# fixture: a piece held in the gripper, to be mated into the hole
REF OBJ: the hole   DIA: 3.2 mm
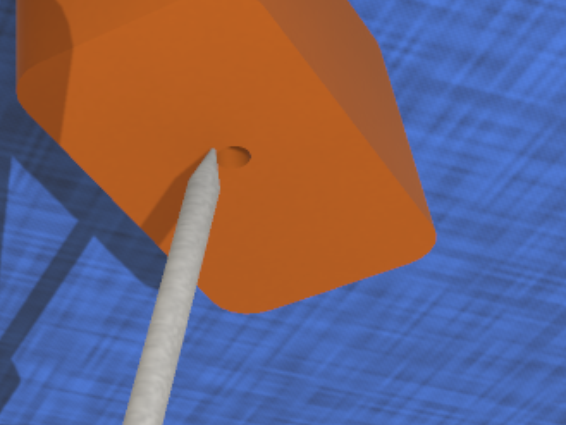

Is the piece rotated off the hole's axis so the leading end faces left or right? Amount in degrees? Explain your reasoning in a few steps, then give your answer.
Leading end at (213, 149)
20 mm back along its center line: (164, 339)
If it were straight, that would be at (243, 352)
The difference has a component of 76.4 px left
At about 12.79 px/mm, that's 76.4 / 12.79 = 6.0 mm
Its rear end leans asin(6.0 / 20) = 17° that way, so its leading end points right
=> Right, 17°
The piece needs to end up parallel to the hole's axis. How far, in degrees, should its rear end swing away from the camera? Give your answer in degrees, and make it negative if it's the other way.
+4
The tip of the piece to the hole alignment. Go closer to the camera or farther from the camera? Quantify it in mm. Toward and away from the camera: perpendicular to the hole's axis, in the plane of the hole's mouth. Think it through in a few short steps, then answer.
Leading end at (213, 149), hole at (233, 157)
Gap along the axis ≈ 0.2 mm
Pushed straight in, it lands at (213, 148)
Its miss has a component of 11.8 px closer to the camera
Scale that way ≈ 7.07 px/mm
Offset = 11.8 / 7.07 = 1.7 mm
=> Farther, 1.7 mm
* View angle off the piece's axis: 50°
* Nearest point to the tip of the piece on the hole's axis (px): (233, 159)
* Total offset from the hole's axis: 2.3 mm
